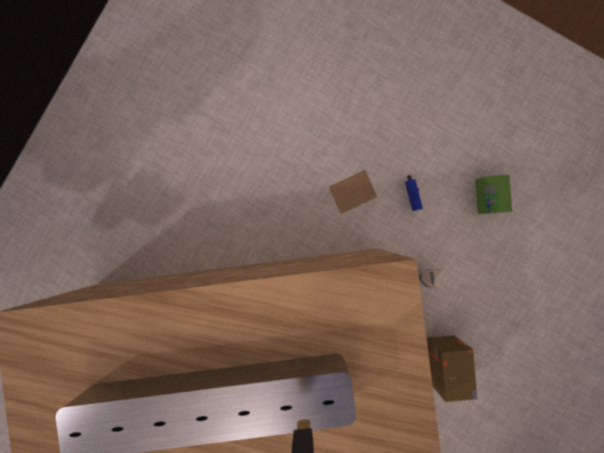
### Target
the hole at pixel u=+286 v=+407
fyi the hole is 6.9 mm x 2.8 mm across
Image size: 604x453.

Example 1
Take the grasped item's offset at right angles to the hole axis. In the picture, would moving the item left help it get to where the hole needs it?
Yes

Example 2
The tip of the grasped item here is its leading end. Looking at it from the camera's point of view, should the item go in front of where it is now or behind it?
behind

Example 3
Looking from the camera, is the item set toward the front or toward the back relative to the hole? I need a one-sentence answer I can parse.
It is set toward the front.

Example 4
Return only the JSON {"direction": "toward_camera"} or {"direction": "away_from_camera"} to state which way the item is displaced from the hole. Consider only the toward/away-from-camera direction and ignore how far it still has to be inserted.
{"direction": "toward_camera"}
